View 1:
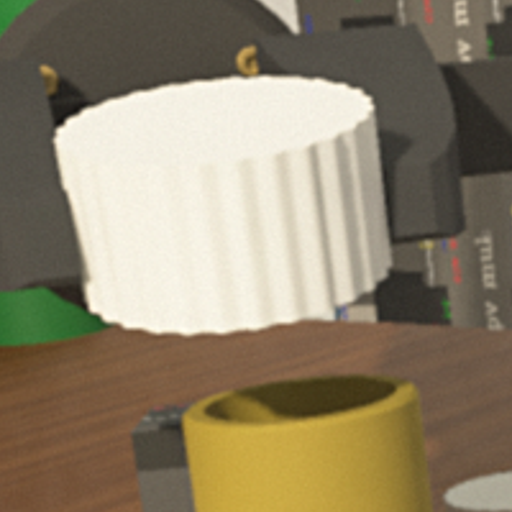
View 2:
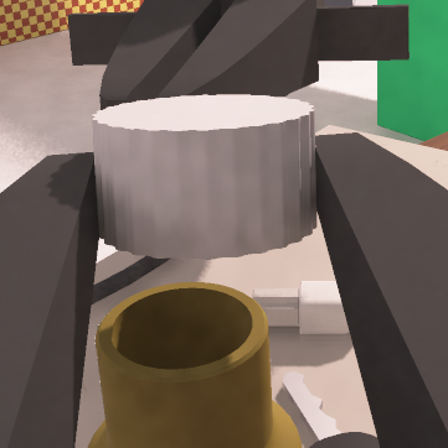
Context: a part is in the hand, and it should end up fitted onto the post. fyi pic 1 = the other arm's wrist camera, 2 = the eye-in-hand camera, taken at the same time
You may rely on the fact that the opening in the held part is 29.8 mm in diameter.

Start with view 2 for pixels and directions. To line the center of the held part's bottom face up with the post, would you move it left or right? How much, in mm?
Left, 5.5 mm

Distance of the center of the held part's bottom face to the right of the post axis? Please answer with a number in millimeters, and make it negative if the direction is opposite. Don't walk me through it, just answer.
5.5
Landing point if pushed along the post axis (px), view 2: (214,310)

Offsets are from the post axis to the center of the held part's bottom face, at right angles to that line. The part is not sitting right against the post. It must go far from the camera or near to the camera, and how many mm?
Near to the camera, by 3.4 mm.

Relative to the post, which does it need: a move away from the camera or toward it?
toward
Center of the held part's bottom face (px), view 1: (240,276)

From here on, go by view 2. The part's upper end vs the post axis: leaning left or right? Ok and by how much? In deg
Right, 2°

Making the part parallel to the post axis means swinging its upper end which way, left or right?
Left
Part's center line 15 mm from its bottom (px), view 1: (220,149)
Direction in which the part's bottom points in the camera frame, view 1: [0.05, 0.90, 0.44]

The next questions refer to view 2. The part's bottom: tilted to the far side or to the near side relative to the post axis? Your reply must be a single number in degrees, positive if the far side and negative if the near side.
-12

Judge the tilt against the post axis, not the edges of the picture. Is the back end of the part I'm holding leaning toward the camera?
No.
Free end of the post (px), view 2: (182,325)
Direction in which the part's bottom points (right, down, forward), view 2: [0.03, 0.99, 0.16]
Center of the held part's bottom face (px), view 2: (208,225)
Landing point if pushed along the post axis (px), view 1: (258,411)
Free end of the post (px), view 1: (301,398)
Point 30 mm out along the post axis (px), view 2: (166,156)
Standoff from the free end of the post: 15.9 mm
